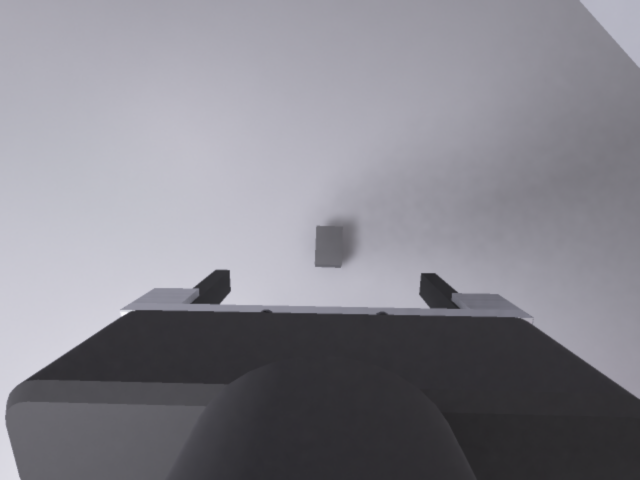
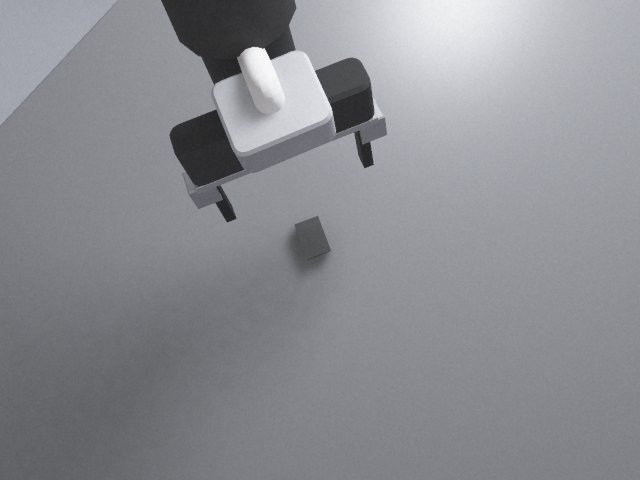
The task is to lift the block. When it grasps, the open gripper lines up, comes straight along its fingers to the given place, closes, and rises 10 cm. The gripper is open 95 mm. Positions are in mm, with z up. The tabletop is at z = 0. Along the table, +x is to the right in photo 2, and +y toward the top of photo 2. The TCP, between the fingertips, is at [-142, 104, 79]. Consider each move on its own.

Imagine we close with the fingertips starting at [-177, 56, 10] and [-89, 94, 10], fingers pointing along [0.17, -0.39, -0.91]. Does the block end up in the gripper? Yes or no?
Yes

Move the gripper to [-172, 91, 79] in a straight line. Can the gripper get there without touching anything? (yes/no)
yes

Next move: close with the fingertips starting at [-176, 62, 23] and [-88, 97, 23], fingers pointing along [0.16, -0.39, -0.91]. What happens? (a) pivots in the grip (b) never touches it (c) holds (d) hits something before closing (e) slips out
b

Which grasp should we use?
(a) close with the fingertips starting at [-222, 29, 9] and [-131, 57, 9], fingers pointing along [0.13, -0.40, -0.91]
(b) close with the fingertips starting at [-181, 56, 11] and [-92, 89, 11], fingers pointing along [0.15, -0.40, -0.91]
(b)

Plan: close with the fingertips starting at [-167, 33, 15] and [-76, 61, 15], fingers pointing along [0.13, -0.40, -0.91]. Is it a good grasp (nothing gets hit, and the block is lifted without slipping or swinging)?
No.

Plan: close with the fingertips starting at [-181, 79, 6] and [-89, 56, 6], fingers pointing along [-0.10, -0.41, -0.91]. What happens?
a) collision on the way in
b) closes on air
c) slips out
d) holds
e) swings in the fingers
d

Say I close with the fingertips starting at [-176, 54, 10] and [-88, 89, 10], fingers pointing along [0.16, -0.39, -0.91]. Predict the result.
It's held firmly, and lifts cleanly.

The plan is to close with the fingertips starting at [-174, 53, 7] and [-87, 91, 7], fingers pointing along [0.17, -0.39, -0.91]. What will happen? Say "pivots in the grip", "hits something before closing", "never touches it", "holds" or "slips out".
holds

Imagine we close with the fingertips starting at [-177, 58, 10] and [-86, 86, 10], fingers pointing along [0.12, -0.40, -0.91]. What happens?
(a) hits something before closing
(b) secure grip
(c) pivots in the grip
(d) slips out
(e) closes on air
b
